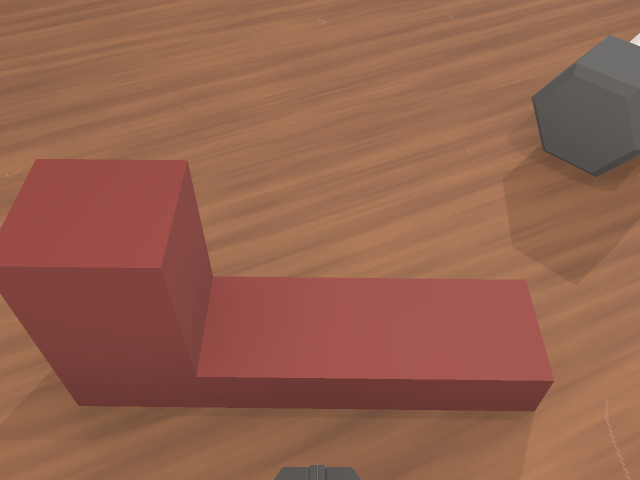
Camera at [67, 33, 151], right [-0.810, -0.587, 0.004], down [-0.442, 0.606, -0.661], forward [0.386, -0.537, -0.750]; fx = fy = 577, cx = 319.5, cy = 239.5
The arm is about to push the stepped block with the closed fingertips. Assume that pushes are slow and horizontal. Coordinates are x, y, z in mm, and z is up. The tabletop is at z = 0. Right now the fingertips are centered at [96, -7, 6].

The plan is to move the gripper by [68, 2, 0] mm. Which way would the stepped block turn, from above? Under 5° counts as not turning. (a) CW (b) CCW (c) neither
a

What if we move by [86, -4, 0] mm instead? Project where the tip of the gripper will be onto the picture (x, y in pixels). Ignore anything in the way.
[96, 298]
